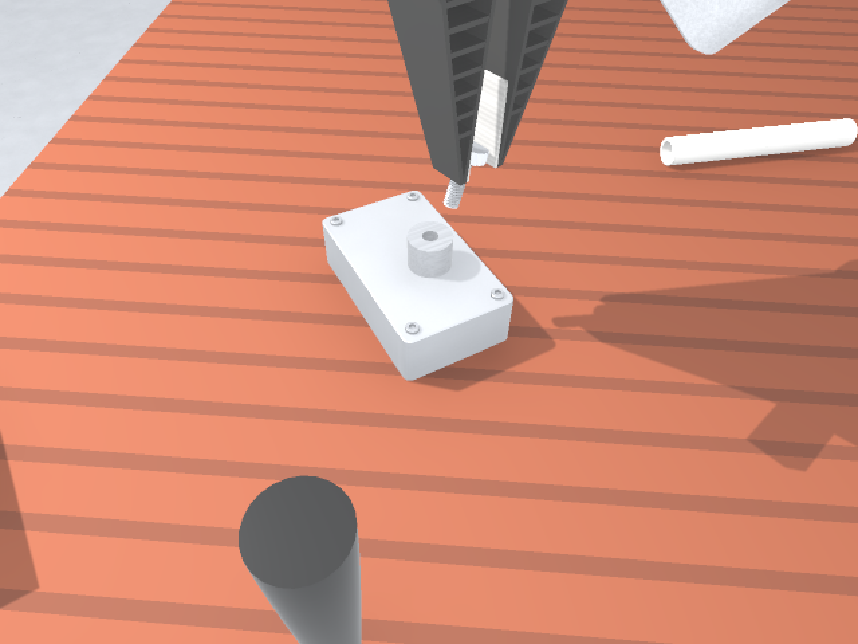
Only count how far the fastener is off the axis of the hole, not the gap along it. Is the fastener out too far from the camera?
No
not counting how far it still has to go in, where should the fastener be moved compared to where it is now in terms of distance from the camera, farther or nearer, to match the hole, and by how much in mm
farther, 3 mm
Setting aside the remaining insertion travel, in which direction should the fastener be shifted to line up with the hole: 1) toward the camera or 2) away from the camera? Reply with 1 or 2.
2
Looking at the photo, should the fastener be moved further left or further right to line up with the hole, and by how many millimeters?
Further left, 7 mm
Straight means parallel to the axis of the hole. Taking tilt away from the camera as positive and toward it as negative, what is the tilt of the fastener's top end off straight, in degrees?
+15°
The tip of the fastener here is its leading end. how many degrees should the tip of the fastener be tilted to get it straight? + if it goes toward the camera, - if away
-15°
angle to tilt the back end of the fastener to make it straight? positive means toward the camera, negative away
+15°
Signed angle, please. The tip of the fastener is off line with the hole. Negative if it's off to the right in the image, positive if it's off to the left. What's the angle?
14°
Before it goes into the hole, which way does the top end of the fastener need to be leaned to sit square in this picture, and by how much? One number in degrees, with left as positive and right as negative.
14°
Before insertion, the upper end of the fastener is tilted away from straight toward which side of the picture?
Right
